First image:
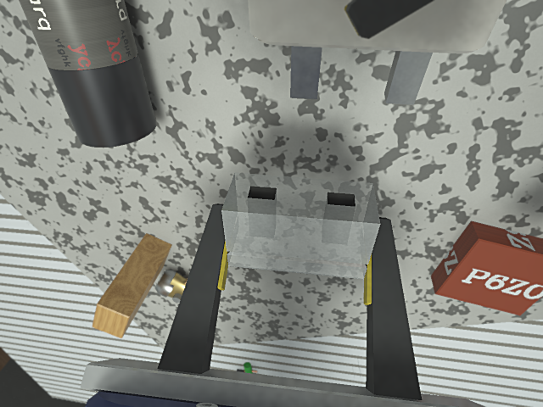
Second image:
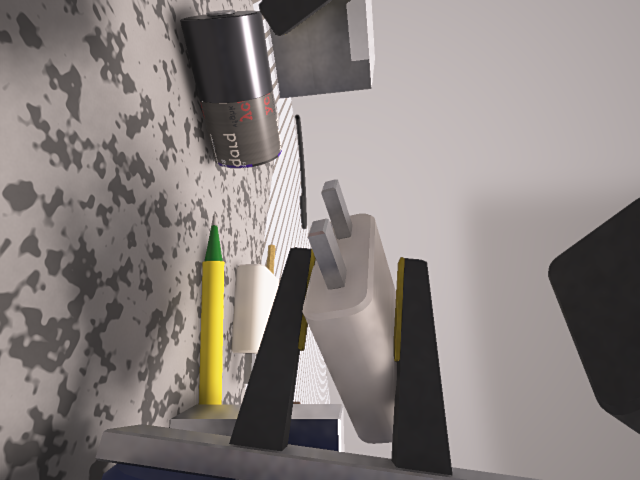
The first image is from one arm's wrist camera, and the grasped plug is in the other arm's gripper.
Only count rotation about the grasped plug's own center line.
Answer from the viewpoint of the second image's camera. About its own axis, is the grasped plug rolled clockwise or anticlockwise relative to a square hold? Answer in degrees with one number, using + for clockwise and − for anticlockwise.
0
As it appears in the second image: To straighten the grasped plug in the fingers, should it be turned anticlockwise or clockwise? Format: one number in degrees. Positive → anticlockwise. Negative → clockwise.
0
